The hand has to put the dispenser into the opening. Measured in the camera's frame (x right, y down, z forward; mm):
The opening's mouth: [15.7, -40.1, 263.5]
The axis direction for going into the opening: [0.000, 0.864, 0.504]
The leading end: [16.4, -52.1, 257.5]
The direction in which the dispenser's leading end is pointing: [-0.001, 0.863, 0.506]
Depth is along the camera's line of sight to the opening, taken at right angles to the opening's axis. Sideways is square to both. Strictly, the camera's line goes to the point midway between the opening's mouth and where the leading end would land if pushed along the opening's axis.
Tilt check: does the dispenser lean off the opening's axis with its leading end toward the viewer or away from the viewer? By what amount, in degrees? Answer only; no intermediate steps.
0 deg

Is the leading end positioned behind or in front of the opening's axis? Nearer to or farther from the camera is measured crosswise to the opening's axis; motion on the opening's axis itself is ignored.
behind

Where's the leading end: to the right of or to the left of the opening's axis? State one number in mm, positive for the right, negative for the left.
1
